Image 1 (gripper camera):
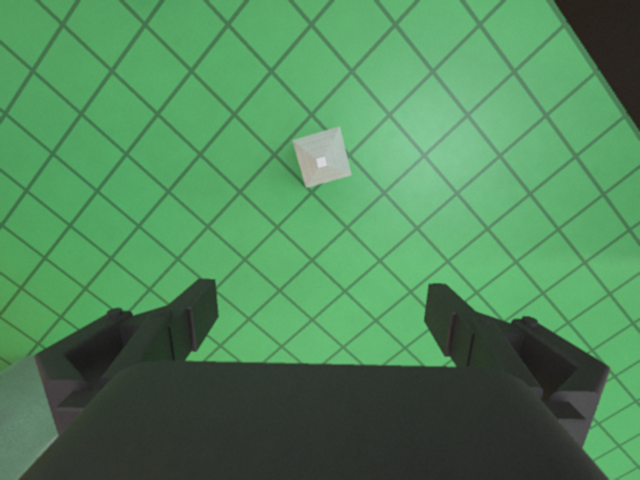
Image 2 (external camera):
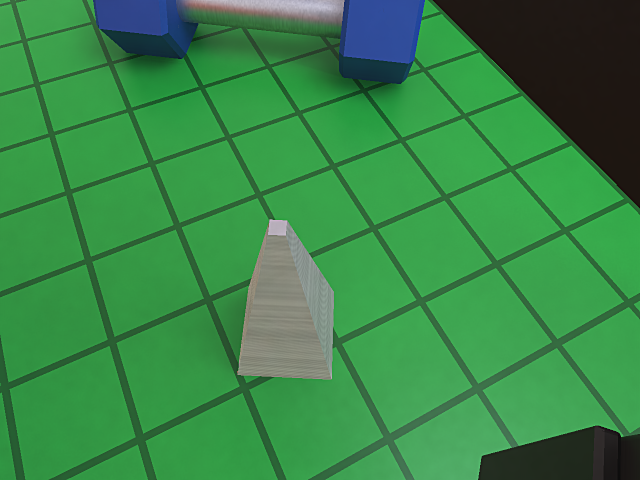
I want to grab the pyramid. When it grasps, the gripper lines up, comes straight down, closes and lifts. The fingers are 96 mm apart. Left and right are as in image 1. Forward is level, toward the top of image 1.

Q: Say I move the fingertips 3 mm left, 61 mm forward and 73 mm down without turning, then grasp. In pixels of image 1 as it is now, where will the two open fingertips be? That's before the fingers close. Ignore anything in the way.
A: (241, 157) and (392, 159)

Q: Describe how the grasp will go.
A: It's held firmly, and lifts cleanly.

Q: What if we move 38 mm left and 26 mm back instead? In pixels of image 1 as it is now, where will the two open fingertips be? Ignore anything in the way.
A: (145, 345) and (342, 349)

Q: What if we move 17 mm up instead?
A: (203, 317) and (438, 322)

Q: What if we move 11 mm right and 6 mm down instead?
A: (245, 292) and (445, 296)

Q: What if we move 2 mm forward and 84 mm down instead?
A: (256, 241) and (388, 244)
